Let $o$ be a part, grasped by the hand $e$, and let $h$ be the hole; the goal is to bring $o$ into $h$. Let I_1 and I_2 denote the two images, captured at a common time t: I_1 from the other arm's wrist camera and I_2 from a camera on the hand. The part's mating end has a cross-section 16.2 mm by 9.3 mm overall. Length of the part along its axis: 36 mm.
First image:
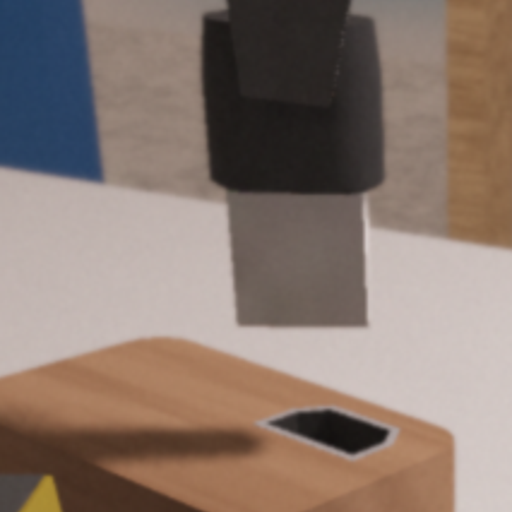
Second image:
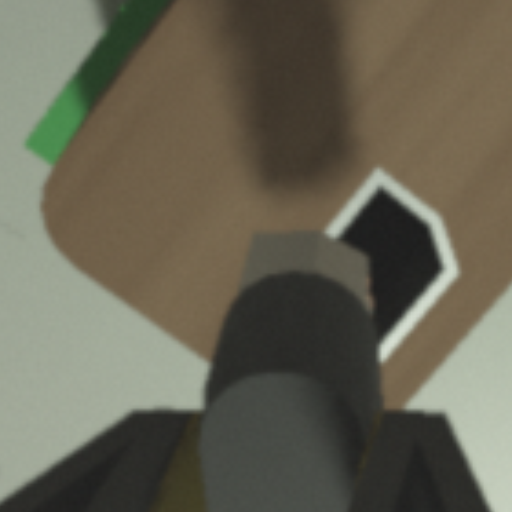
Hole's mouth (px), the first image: (334, 429)
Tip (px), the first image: (305, 317)
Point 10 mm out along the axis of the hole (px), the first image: (330, 358)
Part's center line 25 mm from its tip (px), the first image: (294, 113)
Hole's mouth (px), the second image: (366, 283)
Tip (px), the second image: (317, 321)
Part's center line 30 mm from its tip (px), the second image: (294, 469)
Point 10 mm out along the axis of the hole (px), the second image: (362, 320)
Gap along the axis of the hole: 0.0167 m
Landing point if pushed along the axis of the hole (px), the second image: (327, 258)
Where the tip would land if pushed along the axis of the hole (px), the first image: (312, 438)
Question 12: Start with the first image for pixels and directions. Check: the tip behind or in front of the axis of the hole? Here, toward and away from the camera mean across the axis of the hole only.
In front
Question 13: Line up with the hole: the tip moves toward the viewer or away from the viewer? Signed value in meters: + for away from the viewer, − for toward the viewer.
0.0031
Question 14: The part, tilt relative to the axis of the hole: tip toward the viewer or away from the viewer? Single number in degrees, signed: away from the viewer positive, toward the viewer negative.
0
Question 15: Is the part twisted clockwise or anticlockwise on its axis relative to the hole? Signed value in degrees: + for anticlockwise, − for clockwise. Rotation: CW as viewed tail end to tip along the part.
42
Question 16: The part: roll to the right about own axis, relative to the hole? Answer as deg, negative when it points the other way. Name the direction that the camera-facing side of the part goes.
42
